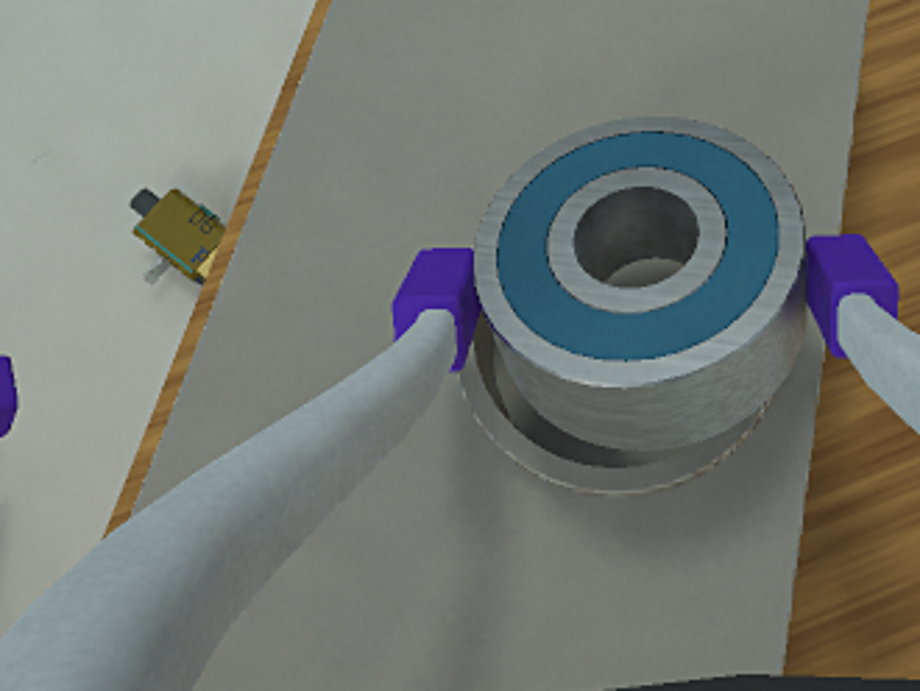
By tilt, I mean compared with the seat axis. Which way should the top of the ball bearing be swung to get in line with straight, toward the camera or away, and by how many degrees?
Toward the camera, 18°
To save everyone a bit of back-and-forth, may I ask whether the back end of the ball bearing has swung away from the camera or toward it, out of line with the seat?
Away
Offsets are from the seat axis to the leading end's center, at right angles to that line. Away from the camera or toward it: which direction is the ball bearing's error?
Toward the camera.
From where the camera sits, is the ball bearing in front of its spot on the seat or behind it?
in front
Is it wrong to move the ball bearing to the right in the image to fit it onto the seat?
Yes
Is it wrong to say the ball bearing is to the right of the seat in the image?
No
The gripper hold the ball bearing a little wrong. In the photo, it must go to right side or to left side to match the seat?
Left side
